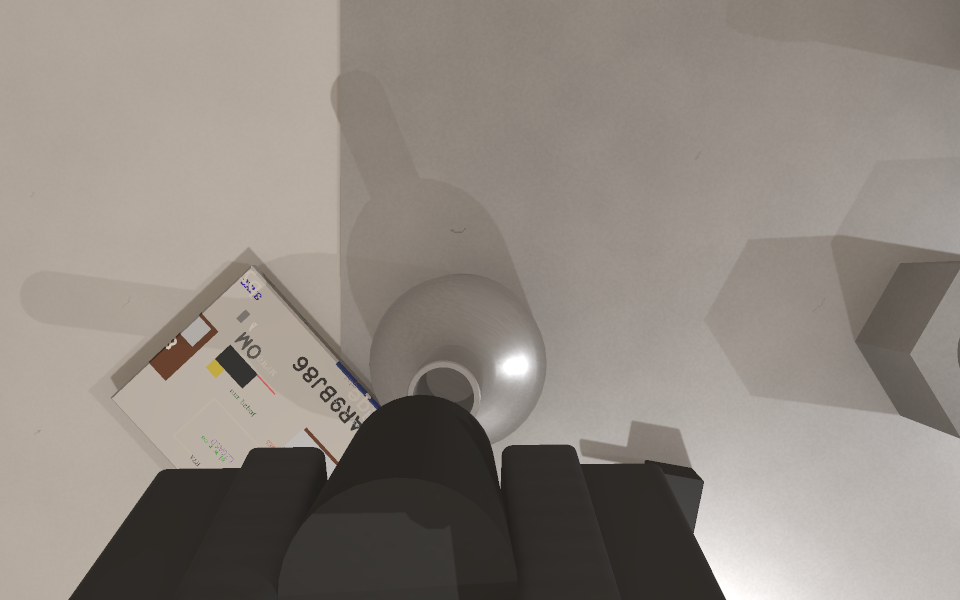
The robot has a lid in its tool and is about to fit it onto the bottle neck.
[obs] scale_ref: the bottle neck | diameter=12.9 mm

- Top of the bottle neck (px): [443, 397]
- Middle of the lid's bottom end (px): [421, 466]
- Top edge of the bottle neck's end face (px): [443, 360]
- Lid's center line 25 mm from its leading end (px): [400, 584]
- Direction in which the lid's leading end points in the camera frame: [-0.04, -0.06, 1.00]
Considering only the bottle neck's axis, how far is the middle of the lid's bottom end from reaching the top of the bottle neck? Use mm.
Unclear from nearly end-on: about 29 to 40 mm. A side view would help.
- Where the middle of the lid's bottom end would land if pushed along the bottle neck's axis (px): [447, 397]
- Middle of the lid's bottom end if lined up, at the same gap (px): [414, 466]
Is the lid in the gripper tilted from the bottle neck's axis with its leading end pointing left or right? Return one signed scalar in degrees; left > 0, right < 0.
4
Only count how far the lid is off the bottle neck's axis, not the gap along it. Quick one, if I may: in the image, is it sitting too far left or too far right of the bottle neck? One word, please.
right
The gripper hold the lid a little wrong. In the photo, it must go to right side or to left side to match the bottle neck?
Left side
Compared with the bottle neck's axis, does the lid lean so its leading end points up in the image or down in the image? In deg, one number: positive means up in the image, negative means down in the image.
0
